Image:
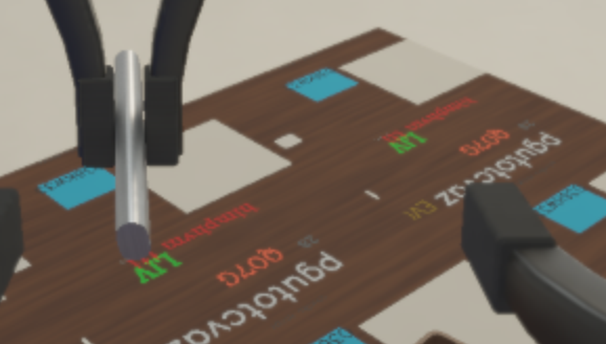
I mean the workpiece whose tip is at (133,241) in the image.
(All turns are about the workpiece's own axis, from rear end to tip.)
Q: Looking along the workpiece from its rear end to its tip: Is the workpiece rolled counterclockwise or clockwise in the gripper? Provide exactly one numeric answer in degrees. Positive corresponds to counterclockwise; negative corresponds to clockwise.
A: -10
